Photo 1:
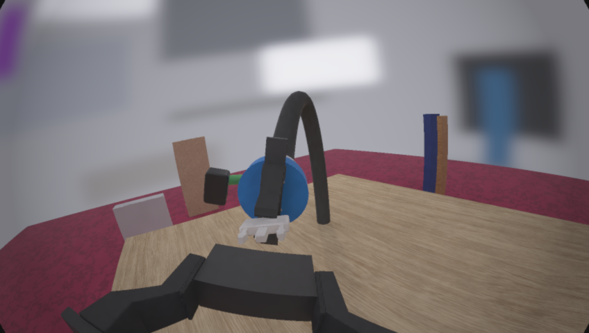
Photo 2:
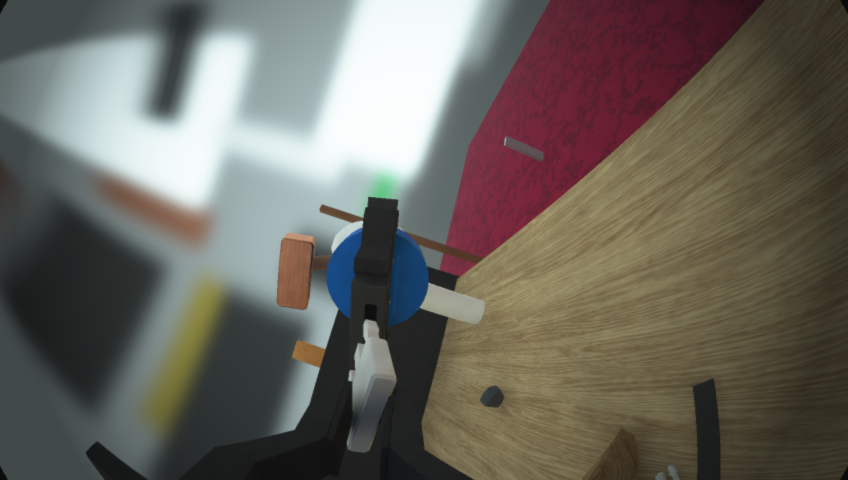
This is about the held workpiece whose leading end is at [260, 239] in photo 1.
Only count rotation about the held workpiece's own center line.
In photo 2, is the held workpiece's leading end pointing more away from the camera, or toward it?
away
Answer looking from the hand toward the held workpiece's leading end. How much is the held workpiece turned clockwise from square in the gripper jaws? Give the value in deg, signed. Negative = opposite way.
13
